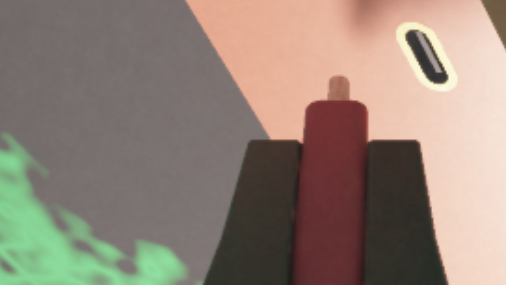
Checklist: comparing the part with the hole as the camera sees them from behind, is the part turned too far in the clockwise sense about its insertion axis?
Yes

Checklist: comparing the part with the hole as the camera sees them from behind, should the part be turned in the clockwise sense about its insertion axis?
No

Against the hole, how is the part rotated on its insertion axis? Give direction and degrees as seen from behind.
Clockwise 24°

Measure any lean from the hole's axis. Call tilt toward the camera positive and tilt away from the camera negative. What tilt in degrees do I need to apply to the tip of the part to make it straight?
+15°

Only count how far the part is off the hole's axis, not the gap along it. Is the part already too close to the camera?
No

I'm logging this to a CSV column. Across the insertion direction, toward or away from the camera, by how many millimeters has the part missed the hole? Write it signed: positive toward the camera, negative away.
-5.9

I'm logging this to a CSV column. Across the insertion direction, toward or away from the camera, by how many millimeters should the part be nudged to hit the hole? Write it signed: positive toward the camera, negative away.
5.9

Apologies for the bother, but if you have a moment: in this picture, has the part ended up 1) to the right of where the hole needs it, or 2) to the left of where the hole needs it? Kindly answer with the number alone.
2

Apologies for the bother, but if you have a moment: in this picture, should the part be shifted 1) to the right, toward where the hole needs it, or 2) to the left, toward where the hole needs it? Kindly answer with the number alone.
1

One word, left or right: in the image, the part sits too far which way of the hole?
left

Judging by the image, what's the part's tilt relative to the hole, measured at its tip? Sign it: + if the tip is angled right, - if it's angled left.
-15°

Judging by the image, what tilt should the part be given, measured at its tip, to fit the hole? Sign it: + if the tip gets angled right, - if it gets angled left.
15°
